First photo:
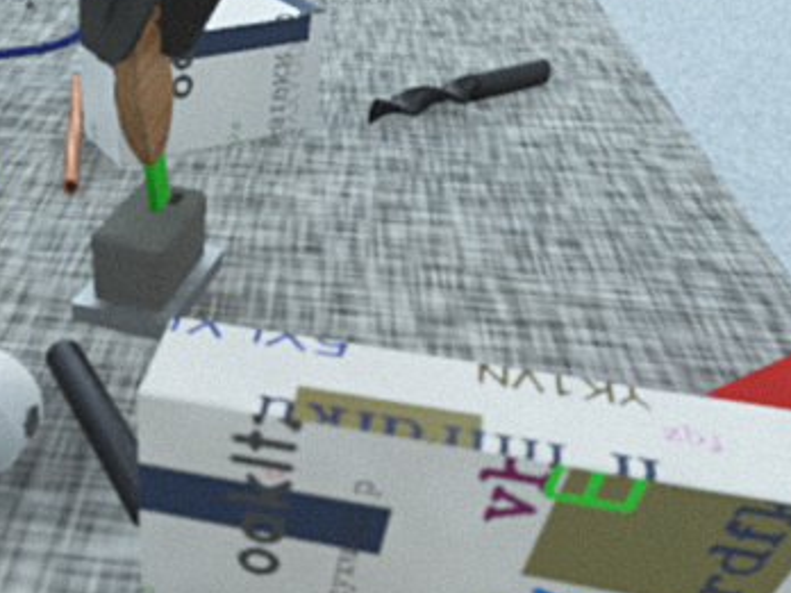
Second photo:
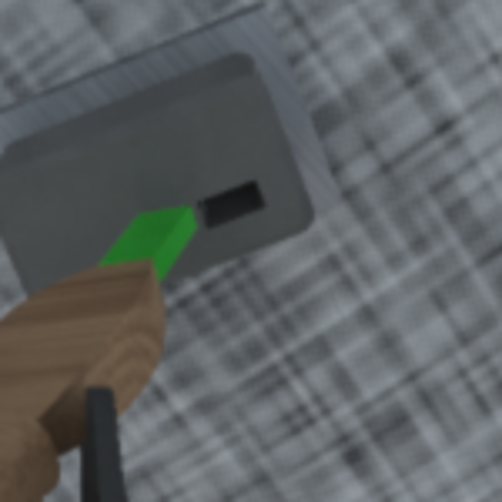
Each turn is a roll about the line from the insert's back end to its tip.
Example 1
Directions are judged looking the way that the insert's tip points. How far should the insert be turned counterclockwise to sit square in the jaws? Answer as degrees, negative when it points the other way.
-21
